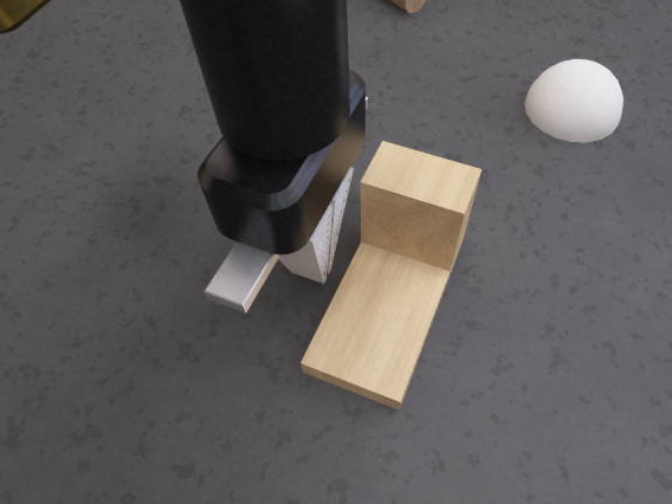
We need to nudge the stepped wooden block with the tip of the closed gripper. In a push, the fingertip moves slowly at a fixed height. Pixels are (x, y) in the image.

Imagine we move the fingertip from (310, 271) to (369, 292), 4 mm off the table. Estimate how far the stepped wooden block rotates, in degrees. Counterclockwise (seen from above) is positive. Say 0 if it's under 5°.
22
